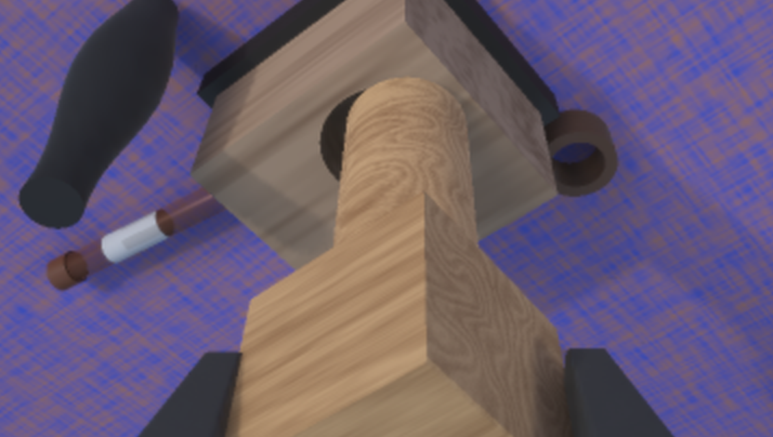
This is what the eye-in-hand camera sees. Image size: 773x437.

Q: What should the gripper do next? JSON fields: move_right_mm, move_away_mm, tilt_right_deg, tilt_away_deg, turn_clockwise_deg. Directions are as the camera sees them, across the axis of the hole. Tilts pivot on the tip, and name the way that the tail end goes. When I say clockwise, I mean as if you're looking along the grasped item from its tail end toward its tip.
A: {"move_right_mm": -4.5, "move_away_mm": 6.1, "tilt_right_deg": 0, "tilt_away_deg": 1, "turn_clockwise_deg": 0}

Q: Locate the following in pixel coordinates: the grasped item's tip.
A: (406, 129)

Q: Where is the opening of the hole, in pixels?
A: (387, 145)

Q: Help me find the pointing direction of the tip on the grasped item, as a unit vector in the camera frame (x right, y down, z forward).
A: [0.03, -0.52, 0.85]

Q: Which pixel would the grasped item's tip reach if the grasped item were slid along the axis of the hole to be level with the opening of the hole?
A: (406, 124)

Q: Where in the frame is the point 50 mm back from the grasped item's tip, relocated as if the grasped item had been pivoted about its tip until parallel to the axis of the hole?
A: (405, 271)
